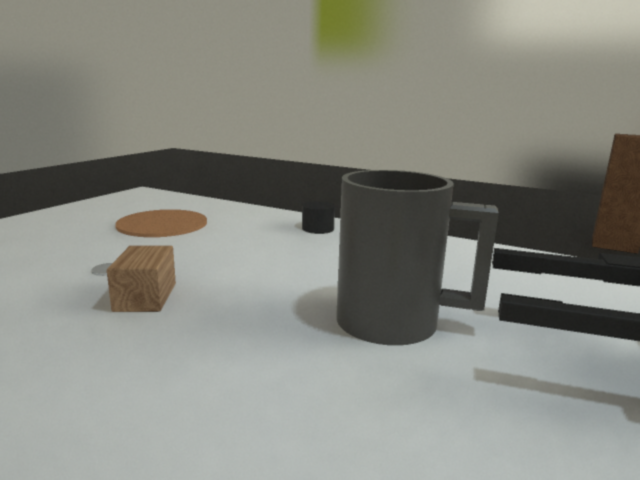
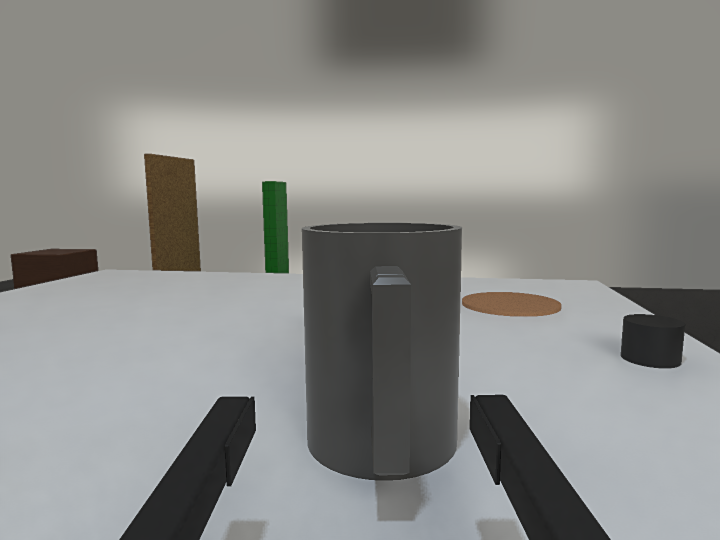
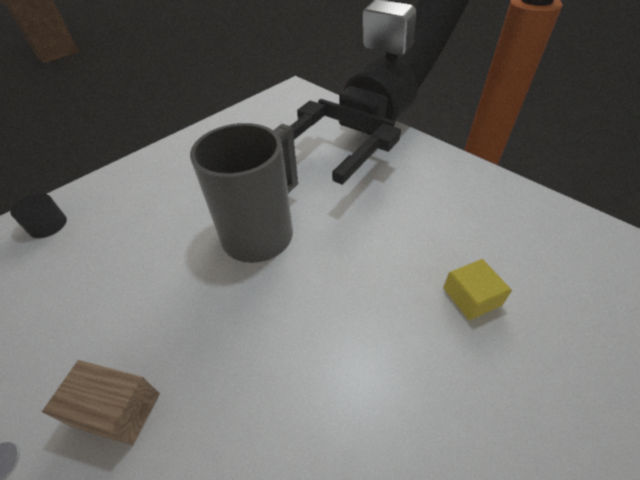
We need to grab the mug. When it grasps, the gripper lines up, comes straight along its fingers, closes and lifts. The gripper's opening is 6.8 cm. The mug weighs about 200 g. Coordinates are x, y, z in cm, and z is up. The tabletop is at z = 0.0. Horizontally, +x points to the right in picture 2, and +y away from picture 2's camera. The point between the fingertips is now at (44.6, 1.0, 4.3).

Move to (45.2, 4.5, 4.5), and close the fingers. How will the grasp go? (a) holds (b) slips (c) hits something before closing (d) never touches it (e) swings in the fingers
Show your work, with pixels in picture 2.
Open fingertips: (287, 369) and (462, 367)
Their height above the table: 4.5 cm
Way in: clear.
The fingers overlap it by 3.1 cm from their tips.
Width at the pads: 1.7 cm
Once gripped, the pads press on it head-on.
Weight: about 200 g
Center of mass: (382, 352)
The pads can hold that.
Answer: a
